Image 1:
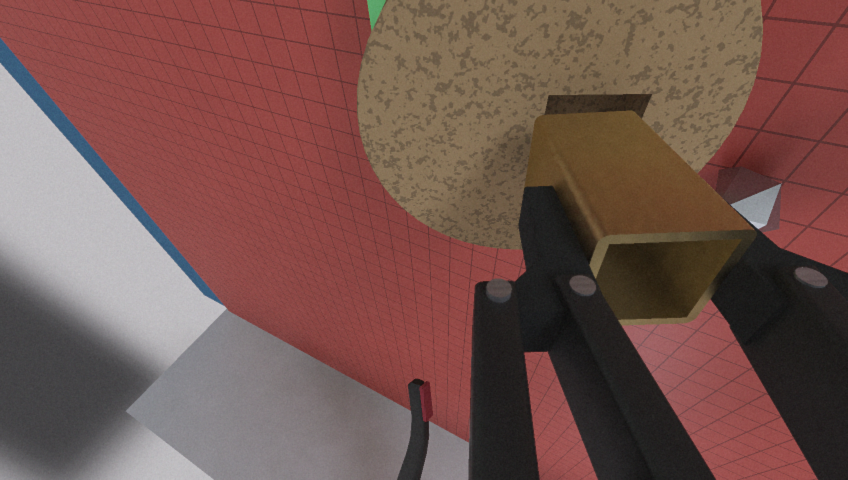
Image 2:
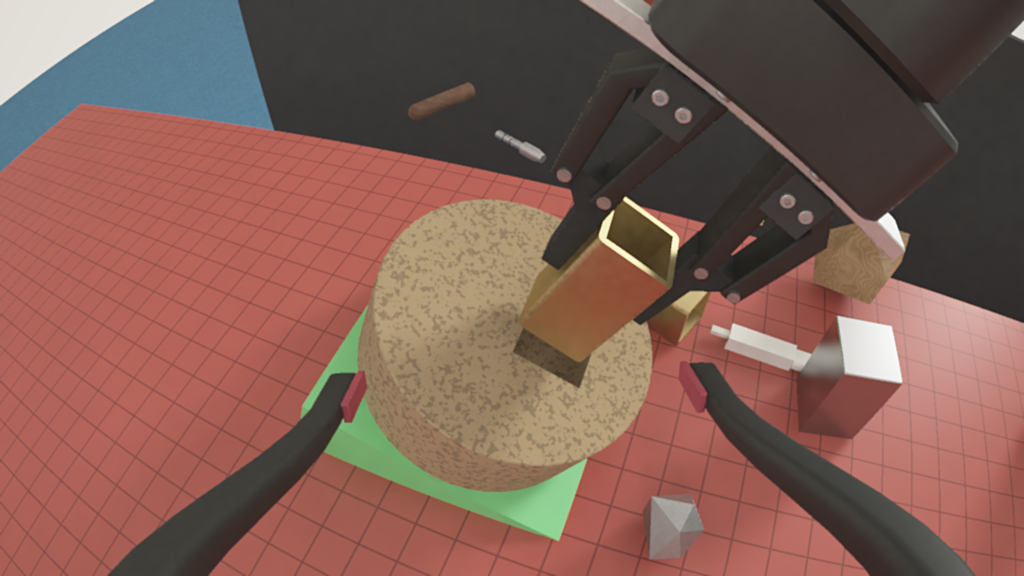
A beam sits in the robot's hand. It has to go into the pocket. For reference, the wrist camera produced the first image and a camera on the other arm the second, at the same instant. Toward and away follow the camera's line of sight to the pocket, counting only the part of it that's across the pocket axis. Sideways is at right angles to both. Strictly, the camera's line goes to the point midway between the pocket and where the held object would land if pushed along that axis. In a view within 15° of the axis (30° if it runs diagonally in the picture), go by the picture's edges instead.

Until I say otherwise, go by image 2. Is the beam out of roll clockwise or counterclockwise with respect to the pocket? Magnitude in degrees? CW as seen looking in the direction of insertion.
0°
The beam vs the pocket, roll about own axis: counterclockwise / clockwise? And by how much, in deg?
0°
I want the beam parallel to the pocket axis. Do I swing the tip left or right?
right
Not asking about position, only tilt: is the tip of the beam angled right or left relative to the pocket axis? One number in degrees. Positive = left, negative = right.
3
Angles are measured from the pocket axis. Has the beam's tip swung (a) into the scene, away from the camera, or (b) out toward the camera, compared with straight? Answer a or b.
b
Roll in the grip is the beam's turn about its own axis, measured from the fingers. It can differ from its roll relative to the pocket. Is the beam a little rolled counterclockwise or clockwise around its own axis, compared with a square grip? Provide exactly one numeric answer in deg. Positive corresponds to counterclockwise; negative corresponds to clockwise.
0
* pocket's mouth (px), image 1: [586, 137]
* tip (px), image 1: [575, 157]
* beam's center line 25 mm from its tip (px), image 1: [603, 204]
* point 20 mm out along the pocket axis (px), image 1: [599, 174]
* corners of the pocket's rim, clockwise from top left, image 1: [548, 95], [652, 93], [618, 174], [532, 173]
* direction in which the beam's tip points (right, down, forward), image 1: [0.00, -0.67, 0.74]
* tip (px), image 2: [559, 317]
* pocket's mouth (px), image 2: [558, 340]
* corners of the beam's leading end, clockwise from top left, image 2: [538, 272], [596, 311], [580, 364], [516, 323]
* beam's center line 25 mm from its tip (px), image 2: [594, 283]
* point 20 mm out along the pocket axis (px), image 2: [579, 318]
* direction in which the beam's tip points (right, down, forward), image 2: [-0.46, 0.54, 0.71]
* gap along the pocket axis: 0.0129 m
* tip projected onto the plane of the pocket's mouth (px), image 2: [546, 331]
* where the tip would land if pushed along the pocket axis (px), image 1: [568, 135]
